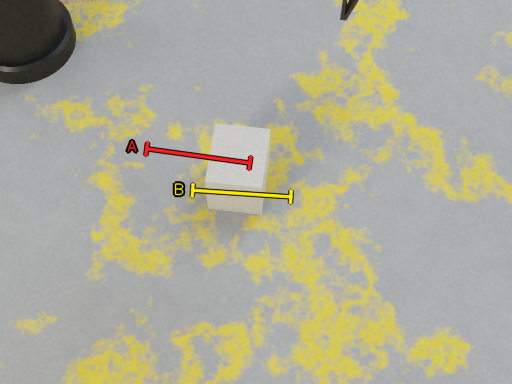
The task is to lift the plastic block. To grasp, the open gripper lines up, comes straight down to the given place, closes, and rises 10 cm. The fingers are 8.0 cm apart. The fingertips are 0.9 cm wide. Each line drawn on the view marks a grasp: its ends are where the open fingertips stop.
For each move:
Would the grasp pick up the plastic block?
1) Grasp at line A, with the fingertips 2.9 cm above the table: No
